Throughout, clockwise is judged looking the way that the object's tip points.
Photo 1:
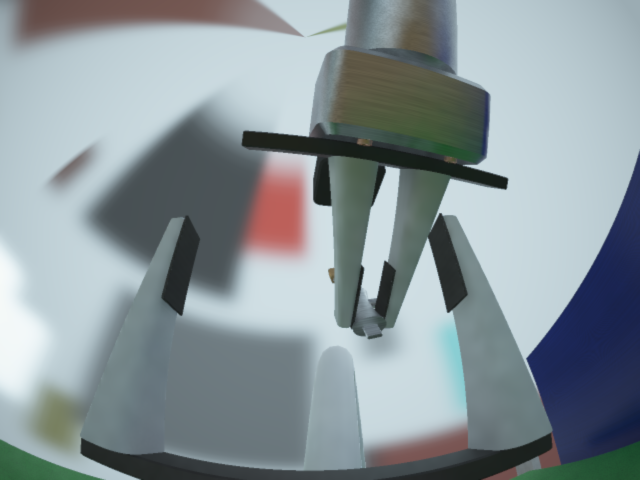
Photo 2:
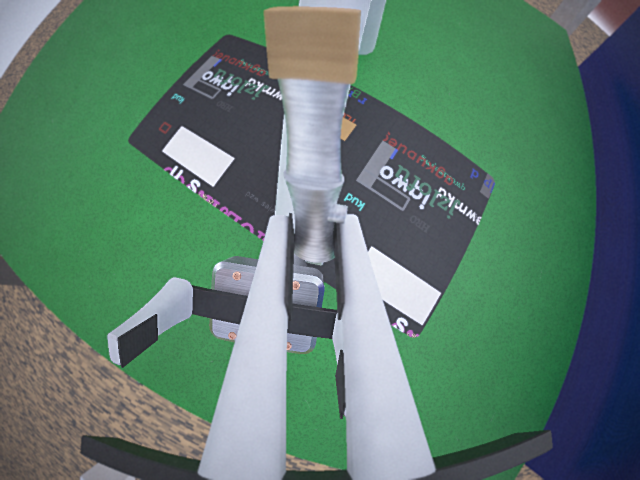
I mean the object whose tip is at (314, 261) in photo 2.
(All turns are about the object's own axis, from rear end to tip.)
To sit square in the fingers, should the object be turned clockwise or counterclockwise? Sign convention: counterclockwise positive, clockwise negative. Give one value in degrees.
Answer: 14
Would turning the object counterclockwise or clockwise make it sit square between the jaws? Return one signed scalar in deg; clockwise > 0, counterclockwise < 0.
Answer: -14
